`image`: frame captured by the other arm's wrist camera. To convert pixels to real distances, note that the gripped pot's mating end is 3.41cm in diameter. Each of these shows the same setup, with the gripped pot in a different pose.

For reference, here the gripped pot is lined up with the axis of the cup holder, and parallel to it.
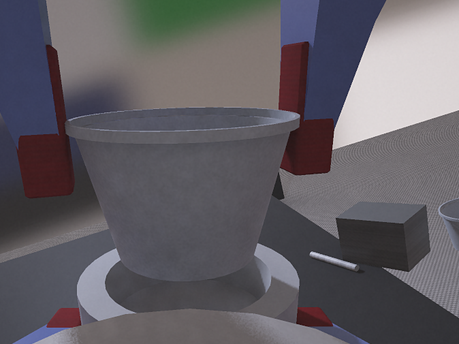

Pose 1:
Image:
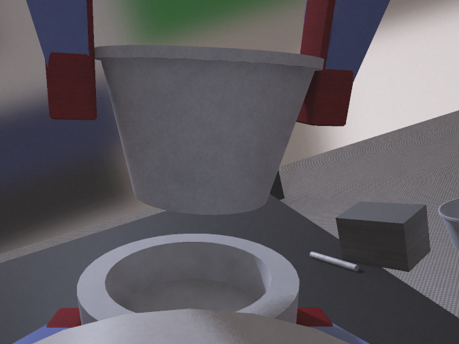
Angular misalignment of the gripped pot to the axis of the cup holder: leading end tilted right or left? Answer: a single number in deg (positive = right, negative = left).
-4

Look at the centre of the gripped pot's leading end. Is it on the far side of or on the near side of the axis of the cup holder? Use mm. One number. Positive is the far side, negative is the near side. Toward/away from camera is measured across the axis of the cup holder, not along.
7

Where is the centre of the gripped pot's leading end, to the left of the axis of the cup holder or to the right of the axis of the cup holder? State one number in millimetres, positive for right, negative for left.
4
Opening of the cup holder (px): [188, 273]
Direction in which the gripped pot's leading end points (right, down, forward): [-0.05, 0.93, 0.35]

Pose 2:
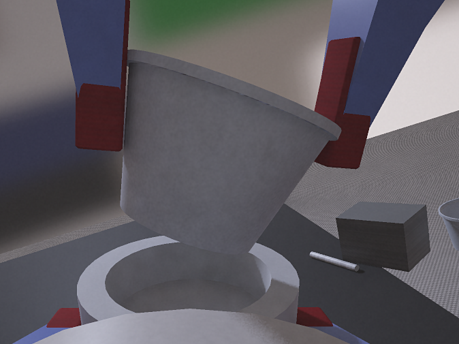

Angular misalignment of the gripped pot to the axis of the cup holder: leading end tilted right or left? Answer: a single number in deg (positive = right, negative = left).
-21

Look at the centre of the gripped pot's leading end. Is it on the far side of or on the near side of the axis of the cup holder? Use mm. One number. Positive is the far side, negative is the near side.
1

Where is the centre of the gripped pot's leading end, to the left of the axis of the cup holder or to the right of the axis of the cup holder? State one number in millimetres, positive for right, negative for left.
0
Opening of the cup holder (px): [188, 273]
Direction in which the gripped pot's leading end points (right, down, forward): [-0.33, 0.91, 0.24]

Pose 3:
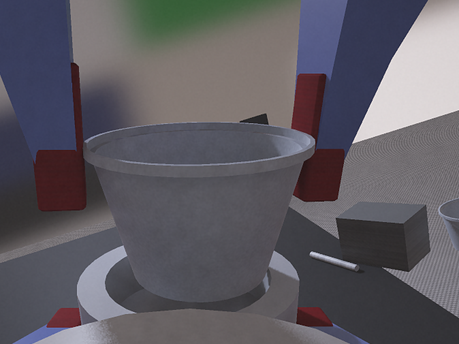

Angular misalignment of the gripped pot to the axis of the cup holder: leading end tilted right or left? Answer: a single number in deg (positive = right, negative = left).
0

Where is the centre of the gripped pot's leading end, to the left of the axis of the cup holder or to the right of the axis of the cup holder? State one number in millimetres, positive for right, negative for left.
3
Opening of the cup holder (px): [188, 273]
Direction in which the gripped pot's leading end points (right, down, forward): [0.02, 0.92, 0.40]

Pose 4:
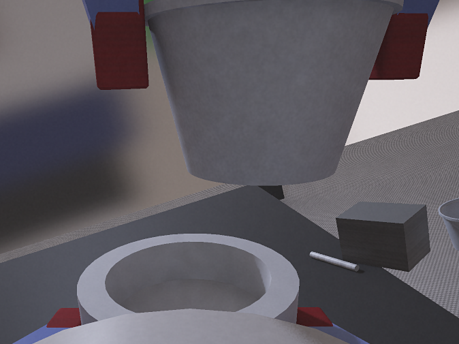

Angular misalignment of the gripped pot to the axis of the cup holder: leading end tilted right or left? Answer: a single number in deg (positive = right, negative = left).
0

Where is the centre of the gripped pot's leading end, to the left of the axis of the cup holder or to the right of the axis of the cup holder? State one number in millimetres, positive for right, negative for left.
18
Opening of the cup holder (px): [188, 273]
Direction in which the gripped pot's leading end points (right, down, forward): [0.03, 0.93, 0.37]

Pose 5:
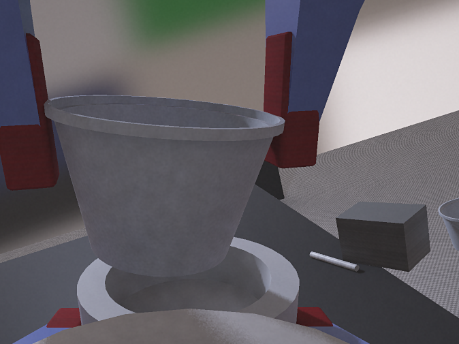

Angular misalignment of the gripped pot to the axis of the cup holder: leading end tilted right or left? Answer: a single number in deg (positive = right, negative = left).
-6

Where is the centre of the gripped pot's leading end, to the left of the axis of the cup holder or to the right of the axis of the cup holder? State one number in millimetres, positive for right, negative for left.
-7
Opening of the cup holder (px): [188, 273]
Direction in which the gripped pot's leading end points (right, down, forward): [-0.08, 0.92, 0.39]

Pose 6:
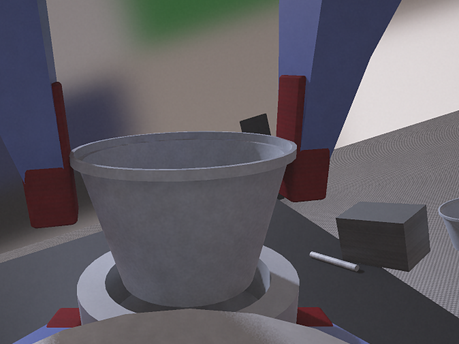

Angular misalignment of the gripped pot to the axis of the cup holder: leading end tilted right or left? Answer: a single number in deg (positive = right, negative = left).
0

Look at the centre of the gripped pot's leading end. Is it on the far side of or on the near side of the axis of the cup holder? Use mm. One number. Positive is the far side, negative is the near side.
0

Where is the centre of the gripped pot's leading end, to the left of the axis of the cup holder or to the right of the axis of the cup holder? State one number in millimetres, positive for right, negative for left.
0
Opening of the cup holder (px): [188, 273]
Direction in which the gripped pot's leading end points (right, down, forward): [0.03, 0.93, 0.36]

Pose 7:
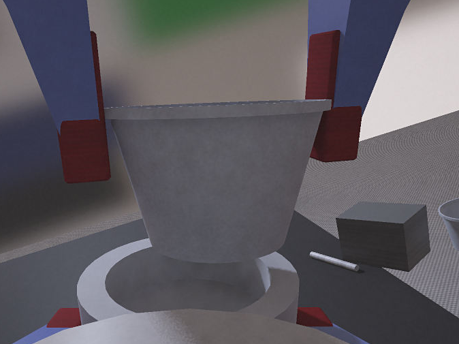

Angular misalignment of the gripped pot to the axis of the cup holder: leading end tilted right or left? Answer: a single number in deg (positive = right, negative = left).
1

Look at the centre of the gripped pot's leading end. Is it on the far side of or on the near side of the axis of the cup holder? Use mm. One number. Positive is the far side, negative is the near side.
2

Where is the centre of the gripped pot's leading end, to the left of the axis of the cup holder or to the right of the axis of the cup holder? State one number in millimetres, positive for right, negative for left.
8
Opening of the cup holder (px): [188, 273]
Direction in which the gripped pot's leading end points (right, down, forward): [0.04, 0.95, 0.32]
